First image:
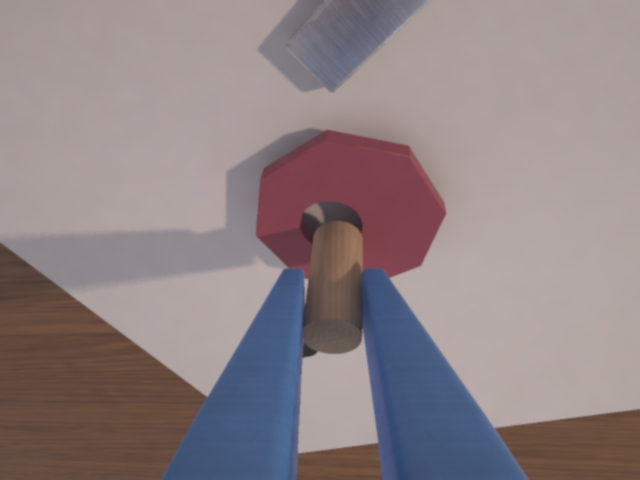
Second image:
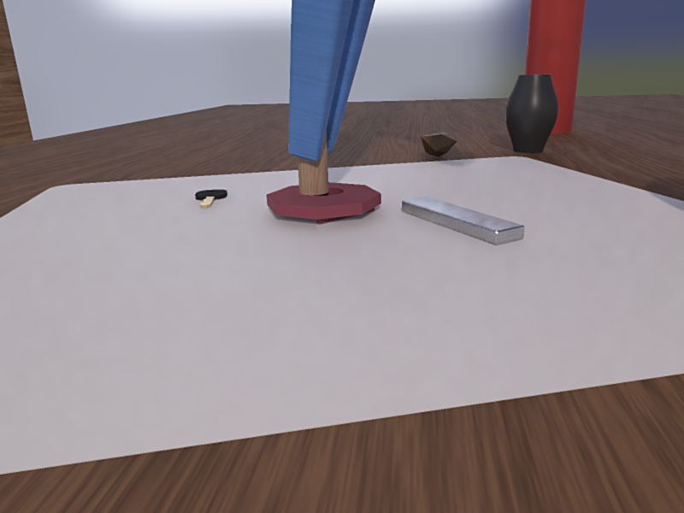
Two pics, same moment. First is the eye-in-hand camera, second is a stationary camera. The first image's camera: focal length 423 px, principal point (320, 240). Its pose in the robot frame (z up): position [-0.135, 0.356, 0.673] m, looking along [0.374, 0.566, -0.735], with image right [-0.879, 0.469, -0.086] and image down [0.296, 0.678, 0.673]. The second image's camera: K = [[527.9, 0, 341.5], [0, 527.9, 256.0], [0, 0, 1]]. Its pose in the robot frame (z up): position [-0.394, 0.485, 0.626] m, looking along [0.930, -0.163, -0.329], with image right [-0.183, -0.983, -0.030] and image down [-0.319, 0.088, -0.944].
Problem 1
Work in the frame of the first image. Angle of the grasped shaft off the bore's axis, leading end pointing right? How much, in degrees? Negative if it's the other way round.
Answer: -0.7

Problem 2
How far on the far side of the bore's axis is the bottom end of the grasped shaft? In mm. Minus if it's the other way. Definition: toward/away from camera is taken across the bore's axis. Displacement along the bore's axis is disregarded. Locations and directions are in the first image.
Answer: 6

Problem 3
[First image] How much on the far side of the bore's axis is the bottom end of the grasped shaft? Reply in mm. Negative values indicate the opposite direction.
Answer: 6

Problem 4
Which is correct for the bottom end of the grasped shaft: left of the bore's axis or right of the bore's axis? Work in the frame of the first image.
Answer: Right
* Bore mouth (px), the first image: (330, 226)
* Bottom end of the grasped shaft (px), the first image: (337, 239)
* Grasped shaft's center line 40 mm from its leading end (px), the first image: (332, 331)
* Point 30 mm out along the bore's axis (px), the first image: (324, 290)
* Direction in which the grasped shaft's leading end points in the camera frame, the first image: [0.07, -0.67, 0.74]
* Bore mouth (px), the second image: (325, 191)
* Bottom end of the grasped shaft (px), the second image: (314, 191)
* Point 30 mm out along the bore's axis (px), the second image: (322, 141)
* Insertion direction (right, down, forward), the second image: [0.03, 0.94, 0.33]
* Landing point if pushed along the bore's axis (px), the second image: (314, 192)
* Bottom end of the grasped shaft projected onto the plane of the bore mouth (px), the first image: (337, 239)
